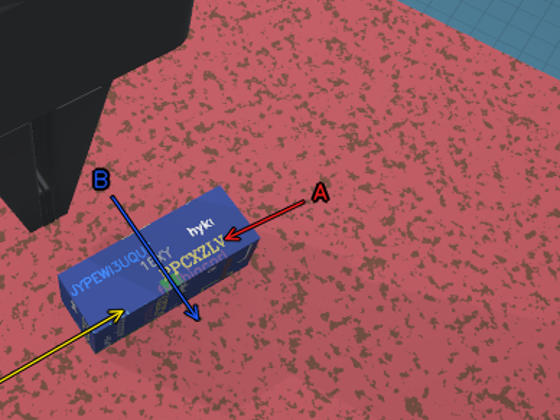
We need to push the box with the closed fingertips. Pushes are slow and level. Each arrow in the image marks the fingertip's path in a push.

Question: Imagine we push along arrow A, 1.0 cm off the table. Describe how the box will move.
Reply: It slides along with almost no turn.
